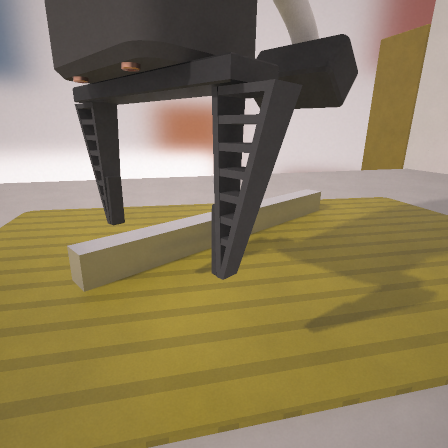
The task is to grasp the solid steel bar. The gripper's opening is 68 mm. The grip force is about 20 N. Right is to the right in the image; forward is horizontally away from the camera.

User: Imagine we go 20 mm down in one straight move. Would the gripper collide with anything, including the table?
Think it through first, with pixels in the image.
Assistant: Path of the gripper's tip: (159, 243) to (161, 288)
Height above the table: 41 mm to 20 mm
Nothing is in the way.
Answer: No
